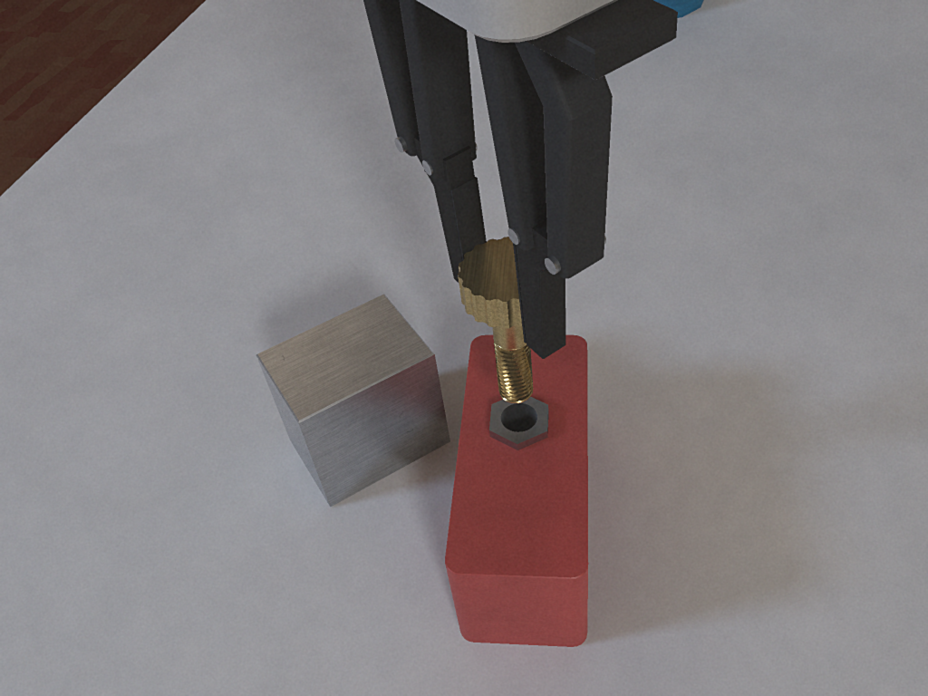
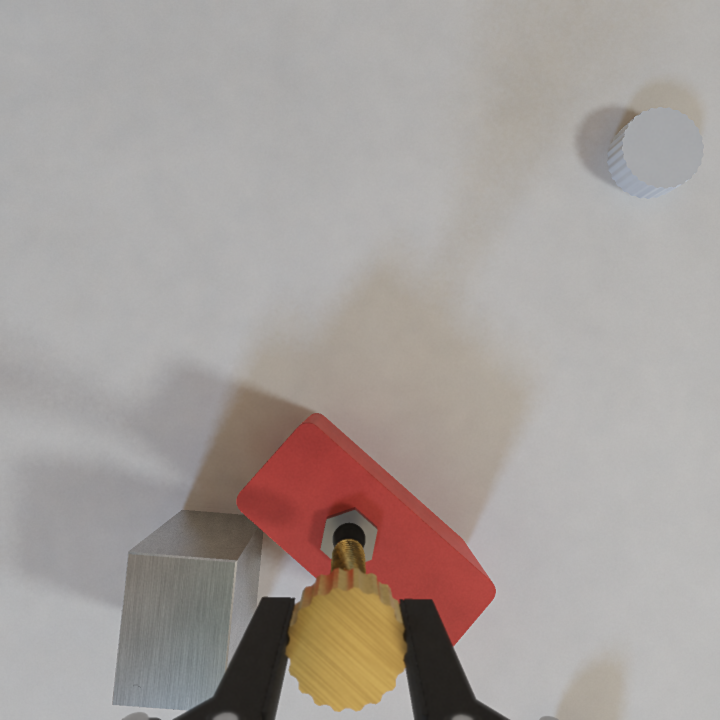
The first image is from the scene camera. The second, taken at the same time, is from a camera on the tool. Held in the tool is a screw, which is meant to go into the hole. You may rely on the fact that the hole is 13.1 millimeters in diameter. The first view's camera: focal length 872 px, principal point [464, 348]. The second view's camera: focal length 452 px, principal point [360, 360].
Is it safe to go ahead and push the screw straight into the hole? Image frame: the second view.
Yes. It's lined up and straight, so slide it straight in.
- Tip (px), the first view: [516, 391]
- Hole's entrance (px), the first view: [519, 417]
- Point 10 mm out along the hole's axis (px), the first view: [517, 399]
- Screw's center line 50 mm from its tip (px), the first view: [507, 284]
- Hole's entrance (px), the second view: [349, 539]
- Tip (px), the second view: [348, 554]
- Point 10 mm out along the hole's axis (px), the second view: [348, 549]
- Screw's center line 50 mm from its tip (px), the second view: [347, 633]
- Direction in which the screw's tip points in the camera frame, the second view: [-0.02, 0.04, 1.00]
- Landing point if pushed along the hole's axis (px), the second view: [348, 540]
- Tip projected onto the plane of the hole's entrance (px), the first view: [518, 417]

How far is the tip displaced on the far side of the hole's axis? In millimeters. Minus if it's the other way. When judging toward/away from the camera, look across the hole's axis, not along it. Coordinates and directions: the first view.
-0.1
